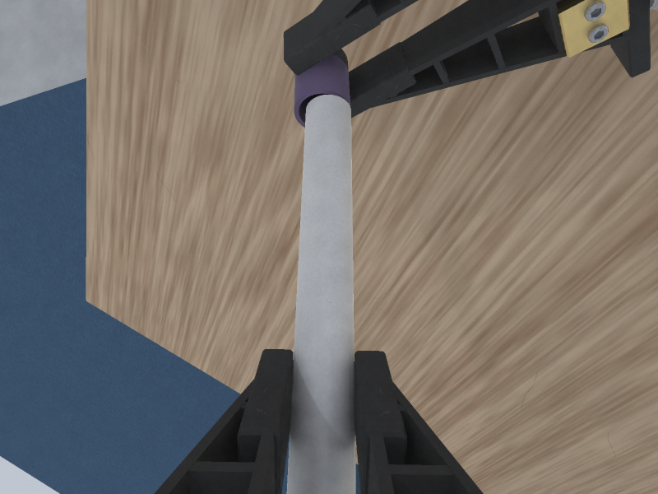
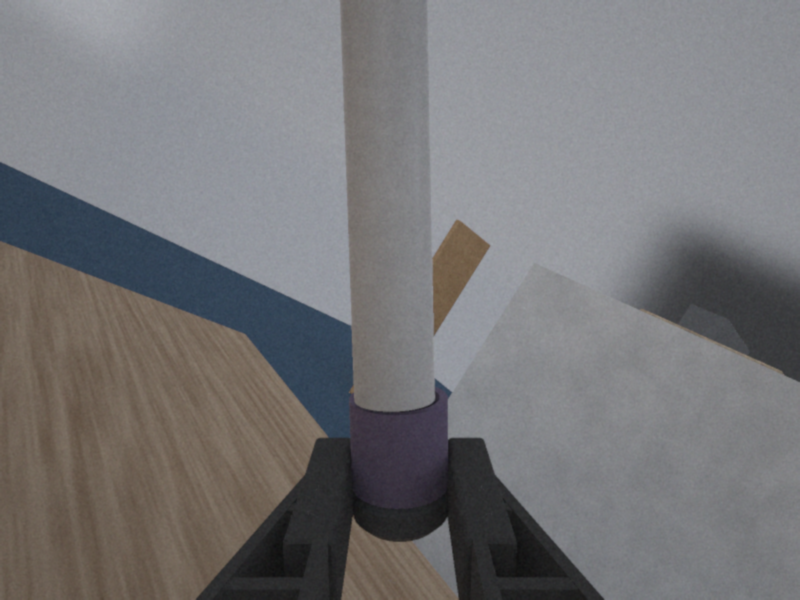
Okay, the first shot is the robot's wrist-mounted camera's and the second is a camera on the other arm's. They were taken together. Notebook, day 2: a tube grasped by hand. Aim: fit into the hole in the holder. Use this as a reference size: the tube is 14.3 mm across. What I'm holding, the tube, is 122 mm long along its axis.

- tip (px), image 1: (328, 111)
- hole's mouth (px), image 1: (322, 112)
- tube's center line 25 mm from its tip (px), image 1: (327, 176)
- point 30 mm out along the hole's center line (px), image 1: (323, 189)
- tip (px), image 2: (394, 398)
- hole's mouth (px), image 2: (398, 397)
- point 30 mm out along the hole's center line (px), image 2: (395, 230)
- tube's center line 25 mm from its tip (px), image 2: (390, 257)
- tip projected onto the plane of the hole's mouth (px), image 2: (394, 400)
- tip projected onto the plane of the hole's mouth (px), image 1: (328, 110)
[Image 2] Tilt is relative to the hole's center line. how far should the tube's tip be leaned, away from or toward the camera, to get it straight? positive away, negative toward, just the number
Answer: +2°
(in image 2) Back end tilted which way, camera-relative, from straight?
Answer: Away from the camera.
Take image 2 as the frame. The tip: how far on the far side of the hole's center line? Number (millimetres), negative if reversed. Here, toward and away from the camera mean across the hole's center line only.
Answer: -1.9
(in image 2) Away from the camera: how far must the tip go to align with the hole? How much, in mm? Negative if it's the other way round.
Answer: +1.9
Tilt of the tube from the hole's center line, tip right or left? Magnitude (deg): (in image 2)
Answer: 0°
